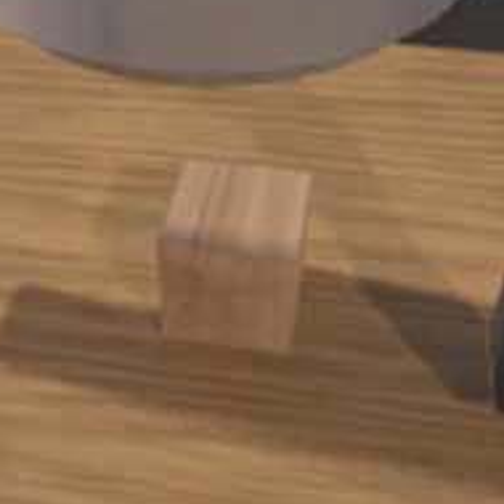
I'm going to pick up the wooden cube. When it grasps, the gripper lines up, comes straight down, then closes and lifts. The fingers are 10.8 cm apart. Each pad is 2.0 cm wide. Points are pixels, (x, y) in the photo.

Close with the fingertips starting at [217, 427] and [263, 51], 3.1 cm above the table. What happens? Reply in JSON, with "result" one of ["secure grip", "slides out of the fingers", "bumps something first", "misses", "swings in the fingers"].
{"result": "misses"}
